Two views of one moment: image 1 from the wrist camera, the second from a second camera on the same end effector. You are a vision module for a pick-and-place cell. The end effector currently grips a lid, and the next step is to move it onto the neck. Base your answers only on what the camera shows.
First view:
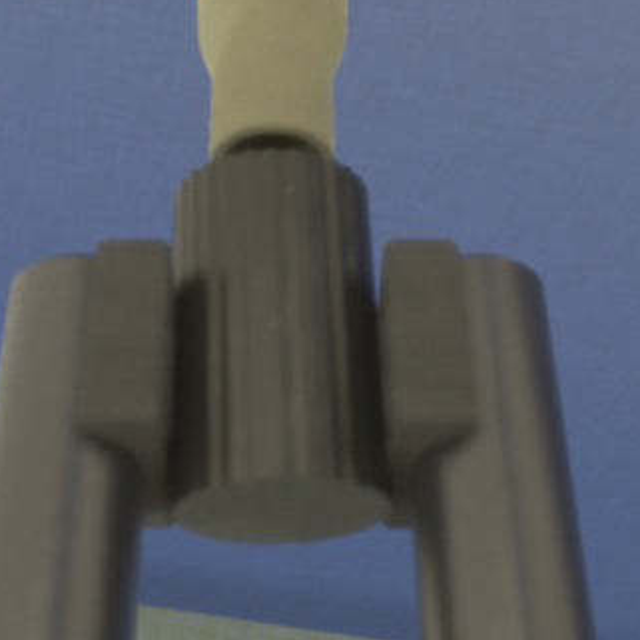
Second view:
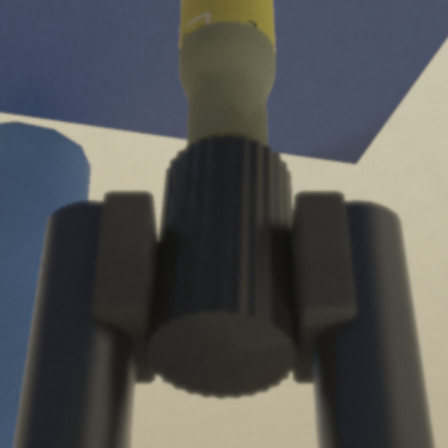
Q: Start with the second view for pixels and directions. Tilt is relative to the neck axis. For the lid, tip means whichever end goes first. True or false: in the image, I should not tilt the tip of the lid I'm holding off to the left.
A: False

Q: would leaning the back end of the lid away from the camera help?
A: yes

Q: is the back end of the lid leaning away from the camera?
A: no

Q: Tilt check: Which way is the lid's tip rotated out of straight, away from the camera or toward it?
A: The tip is rotated 7.9° away from the camera.
